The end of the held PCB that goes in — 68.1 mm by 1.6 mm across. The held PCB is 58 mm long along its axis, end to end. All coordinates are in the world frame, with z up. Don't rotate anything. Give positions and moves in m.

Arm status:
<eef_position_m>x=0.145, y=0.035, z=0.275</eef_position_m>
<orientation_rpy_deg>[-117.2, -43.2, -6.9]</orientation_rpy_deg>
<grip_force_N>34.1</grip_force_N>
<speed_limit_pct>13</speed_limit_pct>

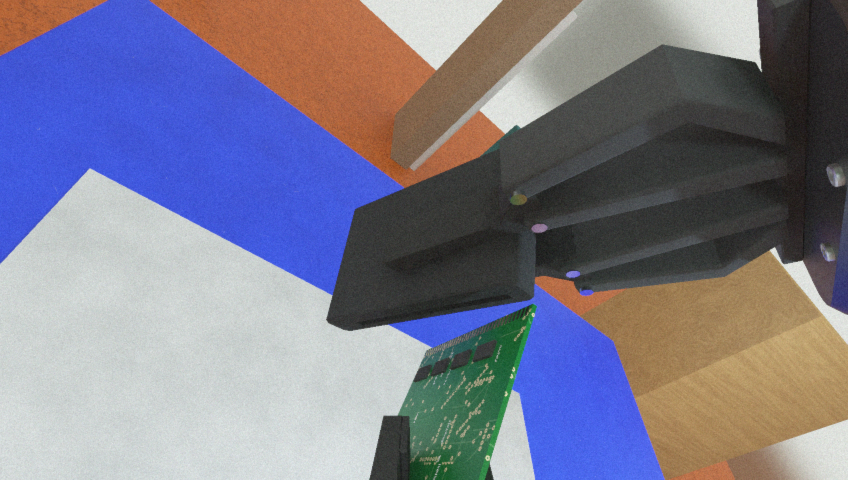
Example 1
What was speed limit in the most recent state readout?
13%
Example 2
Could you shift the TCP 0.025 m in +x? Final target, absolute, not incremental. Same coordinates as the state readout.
x=0.170, y=0.035, z=0.275
